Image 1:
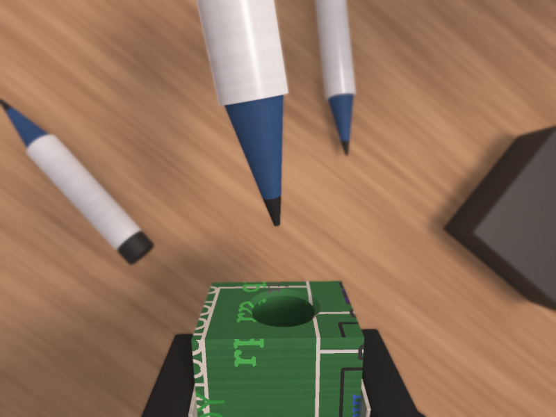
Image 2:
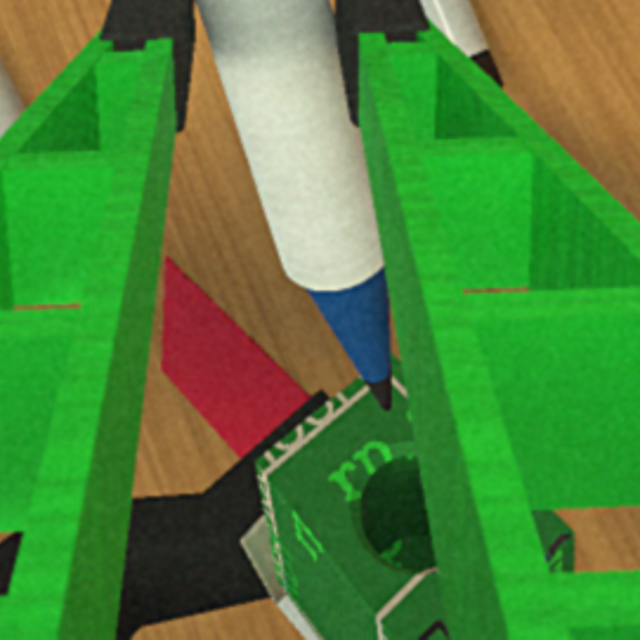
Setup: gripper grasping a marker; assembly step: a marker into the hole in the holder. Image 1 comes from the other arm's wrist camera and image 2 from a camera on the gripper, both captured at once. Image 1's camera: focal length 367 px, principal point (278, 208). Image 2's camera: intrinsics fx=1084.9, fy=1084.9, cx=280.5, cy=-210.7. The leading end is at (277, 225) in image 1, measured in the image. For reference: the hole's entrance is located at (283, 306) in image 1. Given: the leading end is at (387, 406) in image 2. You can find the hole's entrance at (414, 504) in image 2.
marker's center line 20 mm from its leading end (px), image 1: (260, 138)
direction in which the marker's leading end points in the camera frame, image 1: [0.17, 0.94, 0.31]
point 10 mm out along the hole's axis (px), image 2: (410, 460)
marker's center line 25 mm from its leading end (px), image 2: (343, 262)
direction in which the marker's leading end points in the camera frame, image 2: [0.25, 0.91, 0.34]
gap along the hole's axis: 21.9 mm
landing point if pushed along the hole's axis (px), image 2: (397, 507)
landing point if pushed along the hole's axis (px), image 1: (278, 310)
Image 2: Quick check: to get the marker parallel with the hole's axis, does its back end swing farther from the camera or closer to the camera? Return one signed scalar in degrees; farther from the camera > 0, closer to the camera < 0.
-5.3
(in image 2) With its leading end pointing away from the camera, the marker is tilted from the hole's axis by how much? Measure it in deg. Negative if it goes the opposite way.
-5.3
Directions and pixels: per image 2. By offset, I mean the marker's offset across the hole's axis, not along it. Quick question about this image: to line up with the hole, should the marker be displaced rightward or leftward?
It should be displaced rightward.
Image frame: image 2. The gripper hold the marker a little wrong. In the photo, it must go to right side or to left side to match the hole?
Right side
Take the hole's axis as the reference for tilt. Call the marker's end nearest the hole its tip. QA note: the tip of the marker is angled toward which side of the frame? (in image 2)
Right
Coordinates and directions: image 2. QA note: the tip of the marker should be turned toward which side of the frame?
Left
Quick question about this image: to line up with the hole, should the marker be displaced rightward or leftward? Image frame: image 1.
It should be displaced rightward.
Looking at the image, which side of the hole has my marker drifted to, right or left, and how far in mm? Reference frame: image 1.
Left, 1.3 mm
